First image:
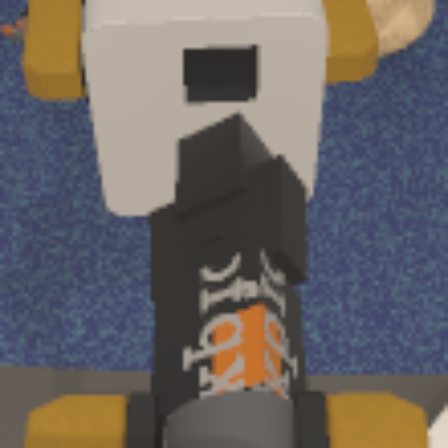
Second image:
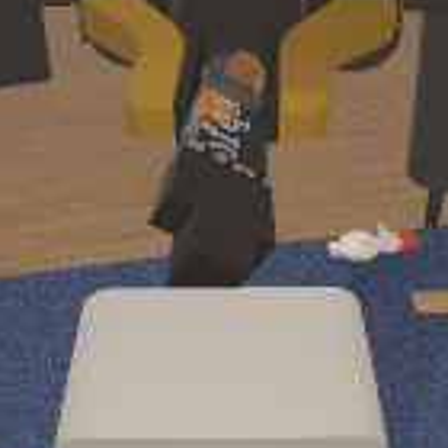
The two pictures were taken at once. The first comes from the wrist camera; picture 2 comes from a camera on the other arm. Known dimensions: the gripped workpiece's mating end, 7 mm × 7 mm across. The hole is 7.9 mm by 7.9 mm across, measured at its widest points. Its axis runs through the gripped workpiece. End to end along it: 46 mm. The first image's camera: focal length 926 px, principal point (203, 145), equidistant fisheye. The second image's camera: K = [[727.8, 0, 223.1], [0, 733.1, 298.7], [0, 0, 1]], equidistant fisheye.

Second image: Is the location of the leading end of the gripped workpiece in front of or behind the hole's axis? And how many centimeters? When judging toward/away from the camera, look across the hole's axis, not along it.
0.0 cm
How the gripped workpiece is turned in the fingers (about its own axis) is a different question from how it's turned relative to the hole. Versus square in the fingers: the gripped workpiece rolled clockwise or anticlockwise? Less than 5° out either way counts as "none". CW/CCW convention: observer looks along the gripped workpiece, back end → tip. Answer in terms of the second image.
anticlockwise
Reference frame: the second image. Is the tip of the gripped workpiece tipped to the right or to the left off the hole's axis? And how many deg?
3° left
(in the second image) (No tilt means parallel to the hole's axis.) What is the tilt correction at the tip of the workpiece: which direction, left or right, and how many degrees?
Right, 3°
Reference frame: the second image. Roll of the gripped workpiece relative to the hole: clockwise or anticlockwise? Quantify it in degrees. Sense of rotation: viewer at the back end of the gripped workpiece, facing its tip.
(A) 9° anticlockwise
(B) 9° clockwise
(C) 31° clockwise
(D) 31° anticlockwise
D
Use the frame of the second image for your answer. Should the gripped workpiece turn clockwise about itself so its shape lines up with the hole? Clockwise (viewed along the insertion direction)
yes
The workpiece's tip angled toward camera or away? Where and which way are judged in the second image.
away
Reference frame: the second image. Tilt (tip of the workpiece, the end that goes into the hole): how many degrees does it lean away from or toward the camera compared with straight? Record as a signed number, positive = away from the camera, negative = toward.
5°
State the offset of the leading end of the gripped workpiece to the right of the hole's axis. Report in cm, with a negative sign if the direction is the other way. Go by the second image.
0.0
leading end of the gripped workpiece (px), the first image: (227, 147)
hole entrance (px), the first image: (221, 75)
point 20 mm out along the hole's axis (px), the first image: (234, 223)
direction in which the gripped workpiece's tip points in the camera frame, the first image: [0.01, -0.66, 0.75]
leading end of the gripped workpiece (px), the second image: (208, 280)
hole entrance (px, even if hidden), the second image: (205, 350)
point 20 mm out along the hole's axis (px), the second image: (209, 228)
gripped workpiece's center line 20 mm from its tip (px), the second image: (219, 169)
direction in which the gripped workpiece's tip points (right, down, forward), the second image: [-0.06, 0.72, -0.69]
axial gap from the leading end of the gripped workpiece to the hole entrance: 1.0 cm
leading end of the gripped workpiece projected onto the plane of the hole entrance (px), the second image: (206, 350)
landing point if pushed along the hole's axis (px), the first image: (220, 75)
